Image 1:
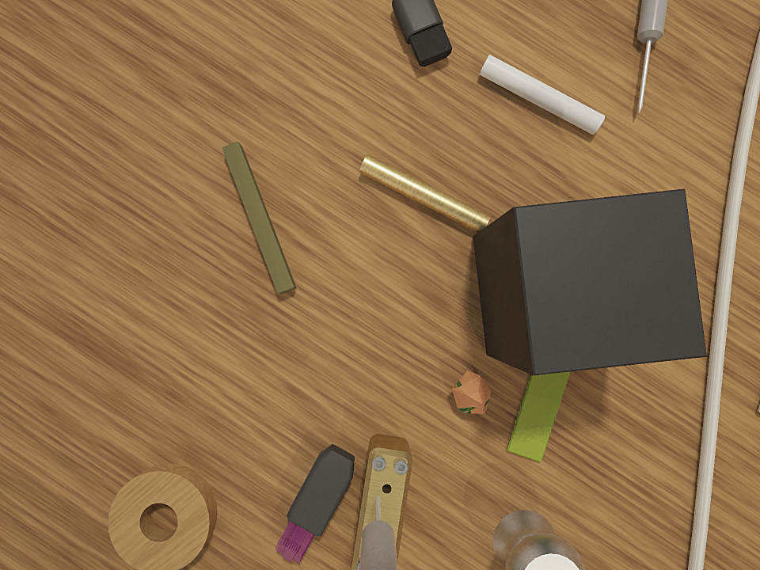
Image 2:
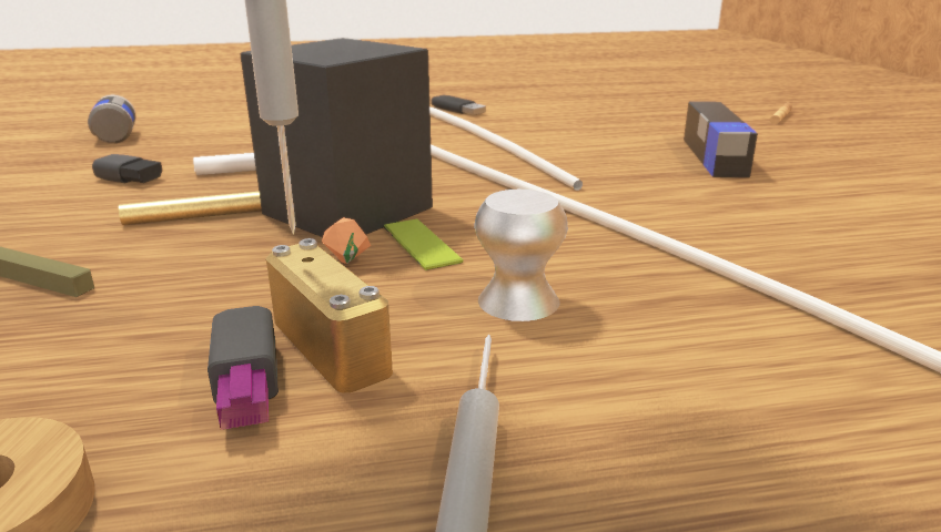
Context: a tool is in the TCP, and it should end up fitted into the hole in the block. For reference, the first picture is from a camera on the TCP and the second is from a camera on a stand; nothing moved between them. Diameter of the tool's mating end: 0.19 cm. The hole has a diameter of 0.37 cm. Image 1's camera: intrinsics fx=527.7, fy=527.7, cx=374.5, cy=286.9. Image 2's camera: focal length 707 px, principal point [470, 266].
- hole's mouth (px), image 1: [386, 488]
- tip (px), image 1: [377, 496]
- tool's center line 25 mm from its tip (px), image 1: [378, 523]
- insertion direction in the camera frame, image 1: [0.00, 0.04, 1.00]
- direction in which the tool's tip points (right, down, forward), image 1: [0.00, 0.04, 1.00]
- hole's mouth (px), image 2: [307, 259]
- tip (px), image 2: [293, 234]
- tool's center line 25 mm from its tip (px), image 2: [283, 151]
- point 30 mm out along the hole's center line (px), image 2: [297, 164]
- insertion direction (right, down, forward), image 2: [0.00, 0.90, 0.43]
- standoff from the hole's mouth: 9.4 mm
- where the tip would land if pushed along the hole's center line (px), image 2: [296, 262]
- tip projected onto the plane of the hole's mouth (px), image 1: [377, 488]

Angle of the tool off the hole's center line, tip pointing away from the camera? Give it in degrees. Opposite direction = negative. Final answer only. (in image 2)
0.0

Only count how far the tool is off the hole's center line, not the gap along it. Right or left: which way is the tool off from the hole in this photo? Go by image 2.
It's off to the left.

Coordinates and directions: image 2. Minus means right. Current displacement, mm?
3.3 mm

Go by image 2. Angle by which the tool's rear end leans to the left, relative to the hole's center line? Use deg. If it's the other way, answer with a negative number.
0.0

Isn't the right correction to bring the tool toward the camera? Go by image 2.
No

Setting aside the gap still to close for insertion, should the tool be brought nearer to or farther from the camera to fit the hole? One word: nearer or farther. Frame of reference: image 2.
farther

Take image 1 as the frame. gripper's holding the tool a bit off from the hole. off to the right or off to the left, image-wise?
to the left

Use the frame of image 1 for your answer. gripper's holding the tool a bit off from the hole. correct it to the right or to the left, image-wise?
to the right
